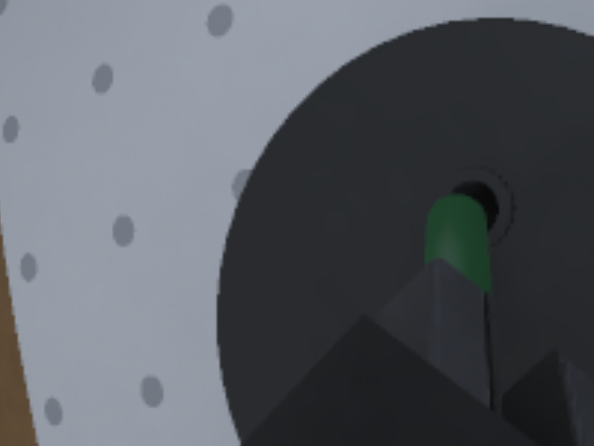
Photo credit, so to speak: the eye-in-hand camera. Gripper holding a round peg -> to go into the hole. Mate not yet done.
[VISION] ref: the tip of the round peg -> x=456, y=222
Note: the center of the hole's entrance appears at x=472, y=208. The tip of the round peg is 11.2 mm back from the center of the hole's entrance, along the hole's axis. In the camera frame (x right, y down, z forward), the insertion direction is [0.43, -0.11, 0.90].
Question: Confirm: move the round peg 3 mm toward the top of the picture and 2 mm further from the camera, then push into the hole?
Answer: Not yet. Tilt the round peg's back end 22 degrees toward the top of the picture and 27 degrees further from the camera, pivoting on its tip. Then make that move, and push it straight in.
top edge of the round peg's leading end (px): x=459, y=194
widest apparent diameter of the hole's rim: 57 px
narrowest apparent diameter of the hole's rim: 52 px
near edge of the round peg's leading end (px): x=486, y=219
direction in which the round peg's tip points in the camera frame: [0.00, -0.52, 0.85]
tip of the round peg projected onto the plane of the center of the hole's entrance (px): x=483, y=224
